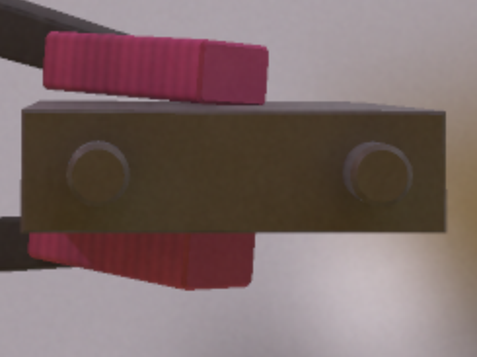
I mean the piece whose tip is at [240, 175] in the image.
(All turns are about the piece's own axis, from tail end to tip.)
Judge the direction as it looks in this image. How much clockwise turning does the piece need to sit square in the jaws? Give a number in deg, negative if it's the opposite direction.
+4
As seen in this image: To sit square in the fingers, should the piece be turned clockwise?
Yes
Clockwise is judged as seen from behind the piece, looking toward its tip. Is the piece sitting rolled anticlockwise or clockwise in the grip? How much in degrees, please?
Clockwise, 4°
